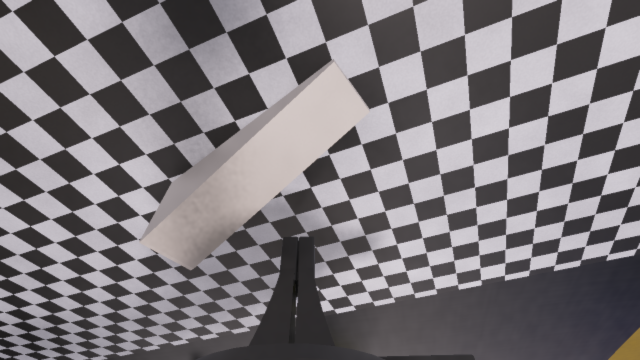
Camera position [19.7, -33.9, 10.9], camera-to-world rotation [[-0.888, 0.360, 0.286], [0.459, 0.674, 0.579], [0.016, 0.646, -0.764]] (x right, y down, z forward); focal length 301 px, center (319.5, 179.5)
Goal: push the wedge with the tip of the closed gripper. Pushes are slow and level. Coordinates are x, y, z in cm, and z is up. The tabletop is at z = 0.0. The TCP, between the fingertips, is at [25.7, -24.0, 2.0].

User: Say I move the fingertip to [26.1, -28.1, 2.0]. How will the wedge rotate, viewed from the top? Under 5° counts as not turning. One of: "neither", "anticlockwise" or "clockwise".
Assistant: anticlockwise
